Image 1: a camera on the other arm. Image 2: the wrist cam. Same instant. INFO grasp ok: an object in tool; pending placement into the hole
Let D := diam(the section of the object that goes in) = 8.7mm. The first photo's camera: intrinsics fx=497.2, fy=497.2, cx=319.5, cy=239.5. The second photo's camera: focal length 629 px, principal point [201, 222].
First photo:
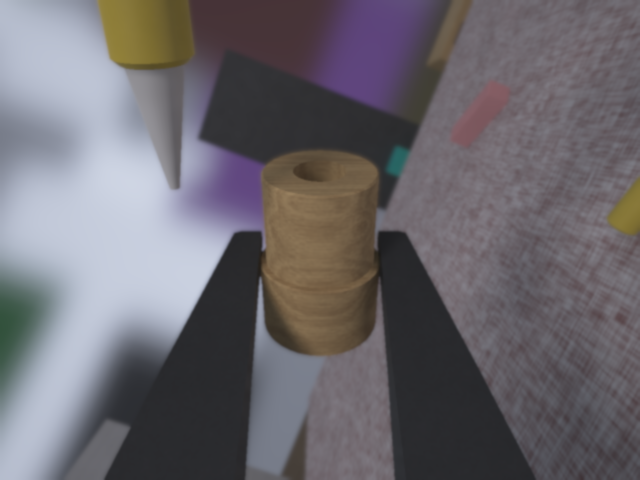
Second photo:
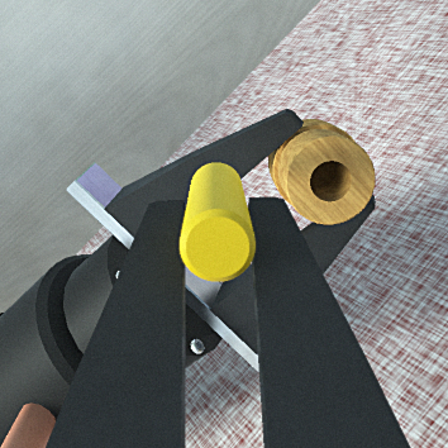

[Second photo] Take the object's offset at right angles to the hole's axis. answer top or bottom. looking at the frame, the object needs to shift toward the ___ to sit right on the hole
bottom

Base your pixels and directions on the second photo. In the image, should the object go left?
No

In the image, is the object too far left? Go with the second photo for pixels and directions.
Yes
